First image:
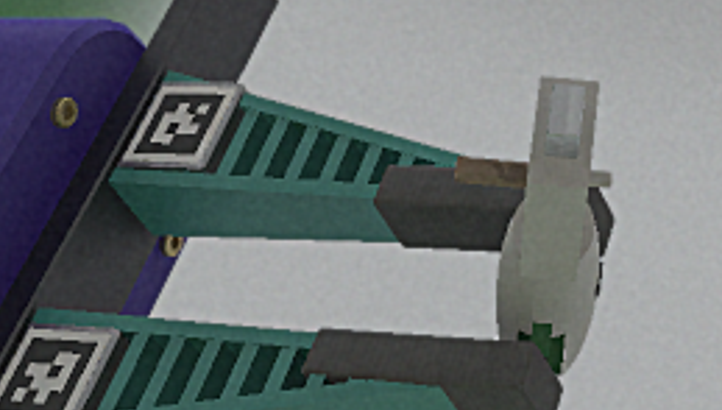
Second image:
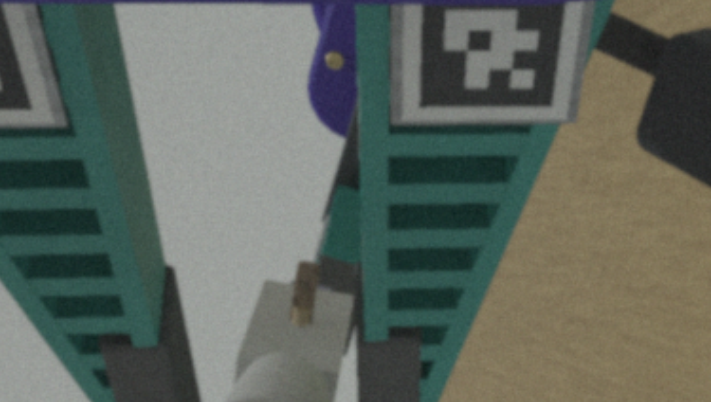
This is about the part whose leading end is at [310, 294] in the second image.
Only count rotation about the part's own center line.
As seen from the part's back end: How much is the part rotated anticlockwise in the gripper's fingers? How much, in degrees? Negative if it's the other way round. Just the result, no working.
-10.7
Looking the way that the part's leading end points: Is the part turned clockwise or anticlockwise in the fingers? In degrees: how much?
10.7° clockwise
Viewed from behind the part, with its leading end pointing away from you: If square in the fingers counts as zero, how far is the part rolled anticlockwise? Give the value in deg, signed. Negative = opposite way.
-10.7
